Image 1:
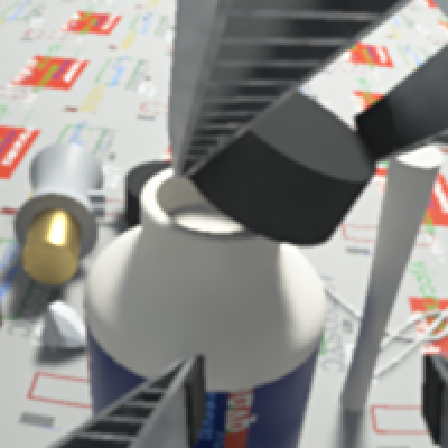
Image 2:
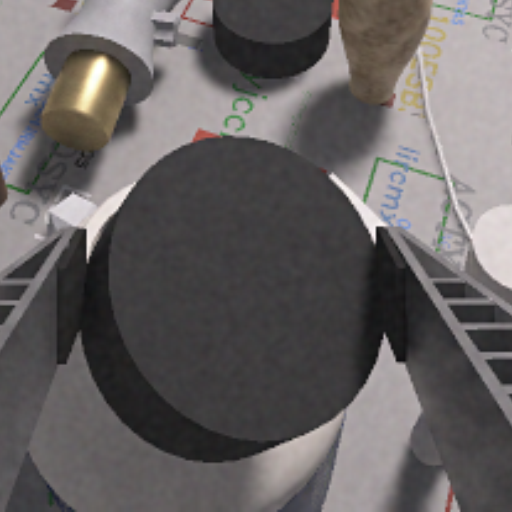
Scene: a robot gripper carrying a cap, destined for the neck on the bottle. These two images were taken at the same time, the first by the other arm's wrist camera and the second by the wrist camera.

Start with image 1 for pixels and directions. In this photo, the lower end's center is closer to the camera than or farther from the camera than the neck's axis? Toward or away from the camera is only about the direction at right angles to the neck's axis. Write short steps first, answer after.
Image 1: lower end at (259, 187), neck at (214, 197)
Image 2: lower end at (209, 310), neck at (172, 265)
Let g be the gap along the axis, d the offset away from image 1's camera, and s the offset to the right in image 1
s ≈ 14.1 mm
In image 1 it looks 4.4 mm out along the axis: 0.85 g + 0.52 d - 0.02 s = 4.4
In image 2 it looks 6.2 mm across the axis (right is positive): 0.53 d + 0.85 s = 6.2
Solving: g = 12.2 mm, d = -10.9 mm
Answer: Closer

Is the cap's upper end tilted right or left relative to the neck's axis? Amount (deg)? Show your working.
Lower end at (259, 187)
20 mm back along its center line: (292, 135)
If it were straight, that would be at (267, 129)
The difference has a component of 25.3 px right
At about 3.4 px/mm, that's 25.3 / 3.4 = 7.4 mm
Its upper end leans asin(7.4 / 20) = 22° that way, so its lower end points left
Answer: Right, 22°

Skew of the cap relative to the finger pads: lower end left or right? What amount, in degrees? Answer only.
Left, 20°

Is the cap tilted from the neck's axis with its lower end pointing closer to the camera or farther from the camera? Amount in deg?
Closer, 1°

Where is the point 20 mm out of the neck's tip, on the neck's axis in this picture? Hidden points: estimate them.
(219, 143)

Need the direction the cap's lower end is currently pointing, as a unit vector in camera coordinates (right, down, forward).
[-0.50, 0.79, 0.34]

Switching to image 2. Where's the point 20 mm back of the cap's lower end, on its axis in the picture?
(243, 281)

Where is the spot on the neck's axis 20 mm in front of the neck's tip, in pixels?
(166, 221)

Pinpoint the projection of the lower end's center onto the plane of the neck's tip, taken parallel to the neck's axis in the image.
(211, 334)

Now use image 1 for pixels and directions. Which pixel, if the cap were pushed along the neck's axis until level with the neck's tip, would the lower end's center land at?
(255, 220)

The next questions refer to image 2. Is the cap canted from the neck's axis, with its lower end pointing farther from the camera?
Yes

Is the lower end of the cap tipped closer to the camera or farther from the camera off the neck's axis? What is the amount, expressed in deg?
Farther, 10°

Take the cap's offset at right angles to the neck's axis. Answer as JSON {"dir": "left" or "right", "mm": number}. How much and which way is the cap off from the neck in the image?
{"dir": "right", "mm": 6.8}
